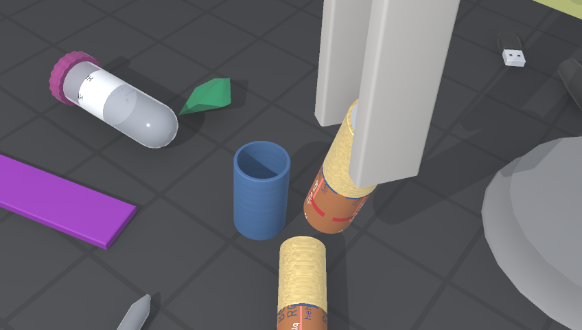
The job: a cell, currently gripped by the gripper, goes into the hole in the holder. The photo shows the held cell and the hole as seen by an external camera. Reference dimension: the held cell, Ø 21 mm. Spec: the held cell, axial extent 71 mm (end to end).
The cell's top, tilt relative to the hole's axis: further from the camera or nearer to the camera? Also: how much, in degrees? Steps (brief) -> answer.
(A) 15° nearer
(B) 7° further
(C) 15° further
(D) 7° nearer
Bottom at (328, 210)
20 mm back along its center line: (340, 189)
If it were straight, that would be at (333, 177)
The difference has a component of 10.0 px nearer to the camera
At about 1.92 px/mm, that's 10.0 / 1.92 = 5.2 mm
Its top leans asin(5.2 / 20) = 15° that way, so its bottom points further from the camera
Final answer: A

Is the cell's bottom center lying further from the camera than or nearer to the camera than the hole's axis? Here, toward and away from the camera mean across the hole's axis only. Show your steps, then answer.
Bottom at (328, 210), hole at (262, 160)
Gap along the axis ≈ 4.6 mm
Pushed straight in, it lands at (327, 217)
Its miss has a component of 50.2 px nearer to the camera
Scale that way ≈ 1.73 px/mm
Offset = 50.2 / 1.73 = 29.0 mm
Final answer: nearer

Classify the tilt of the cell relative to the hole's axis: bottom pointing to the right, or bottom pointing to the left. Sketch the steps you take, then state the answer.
Bottom at (328, 210)
20 mm back along its center line: (340, 189)
If it were straight, that would be at (333, 177)
The difference has a component of 7.2 px to the right
At about 2.59 px/mm, that's 7.2 / 2.59 = 2.8 mm
Its top leans asin(2.8 / 20) = 8° that way, so its bottom points to the left
Final answer: left
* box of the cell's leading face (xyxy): [303, 187, 353, 234]
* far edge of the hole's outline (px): (264, 142)
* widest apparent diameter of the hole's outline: 50 px
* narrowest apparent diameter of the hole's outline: 36 px
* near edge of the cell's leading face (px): (325, 233)
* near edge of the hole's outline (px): (259, 178)
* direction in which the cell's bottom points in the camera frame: [-0.18, 0.46, 0.87]
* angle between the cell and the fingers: 21°
